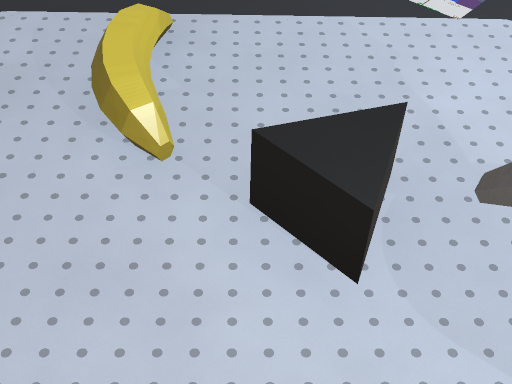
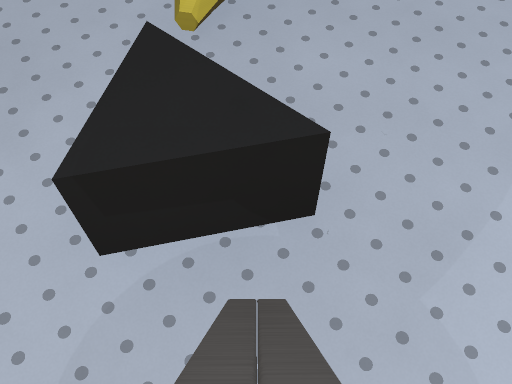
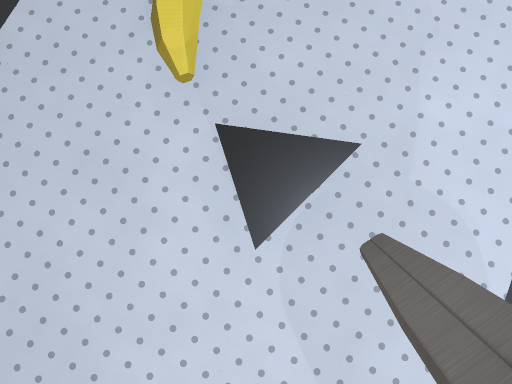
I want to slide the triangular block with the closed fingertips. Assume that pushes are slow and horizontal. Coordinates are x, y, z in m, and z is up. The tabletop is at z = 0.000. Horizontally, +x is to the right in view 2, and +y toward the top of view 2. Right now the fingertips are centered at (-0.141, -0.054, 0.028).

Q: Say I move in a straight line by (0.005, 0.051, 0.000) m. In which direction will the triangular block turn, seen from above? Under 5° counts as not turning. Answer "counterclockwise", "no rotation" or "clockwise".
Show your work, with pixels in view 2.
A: The push goes from (256, 306) to (275, 141).
In view 2, it goes mostly up.
The center of mass is at (186, 151). Projected to the push's height, it's at (183, 137).
The push's line passes right of the center of mass.
Pushing up, right of the center of mass, turns it counterclockwise.
Answer: counterclockwise

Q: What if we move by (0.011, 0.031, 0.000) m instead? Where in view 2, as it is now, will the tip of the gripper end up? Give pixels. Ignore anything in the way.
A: (295, 198)

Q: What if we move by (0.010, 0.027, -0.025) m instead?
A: (289, 250)

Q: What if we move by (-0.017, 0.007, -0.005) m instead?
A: (190, 288)

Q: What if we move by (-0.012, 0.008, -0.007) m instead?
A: (209, 286)
